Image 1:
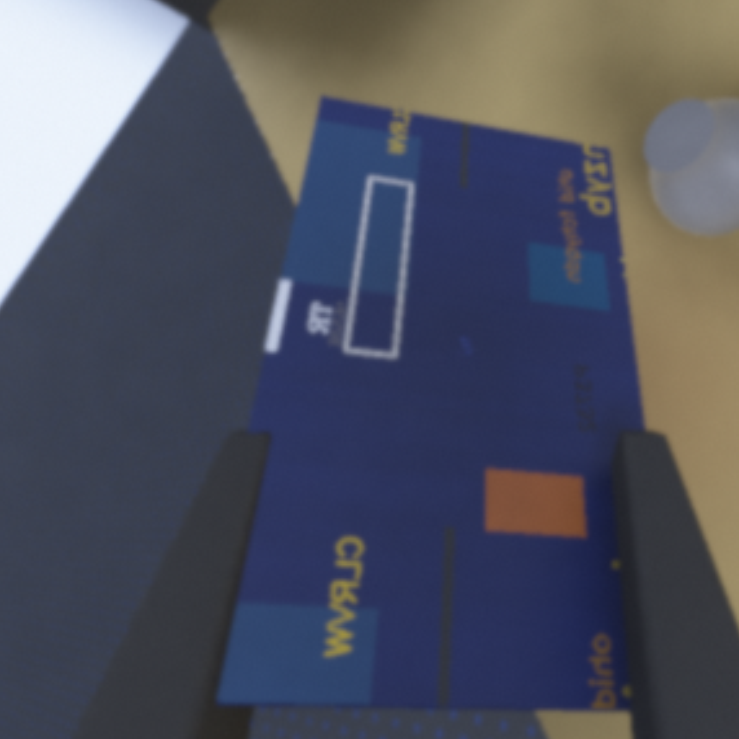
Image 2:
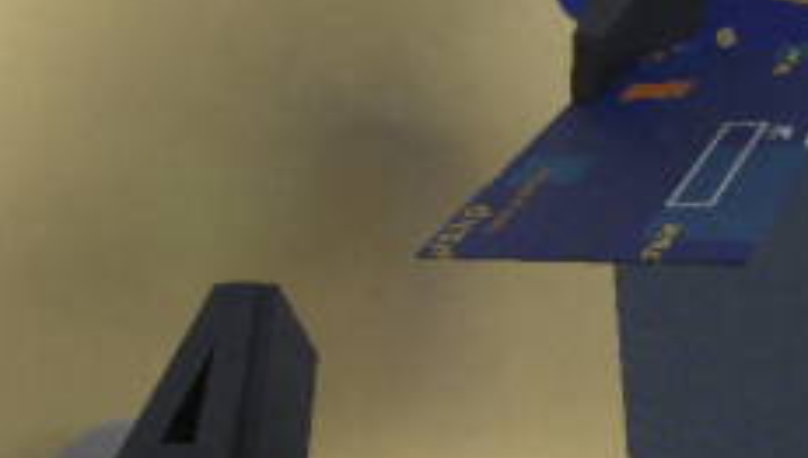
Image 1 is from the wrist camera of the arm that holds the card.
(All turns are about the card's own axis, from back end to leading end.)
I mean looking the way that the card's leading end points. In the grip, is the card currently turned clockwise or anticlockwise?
Clockwise
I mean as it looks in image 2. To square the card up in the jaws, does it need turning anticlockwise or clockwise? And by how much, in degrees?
Clockwise, 16°
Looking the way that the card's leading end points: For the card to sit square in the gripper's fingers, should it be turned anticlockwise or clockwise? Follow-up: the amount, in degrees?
Anticlockwise, 16°
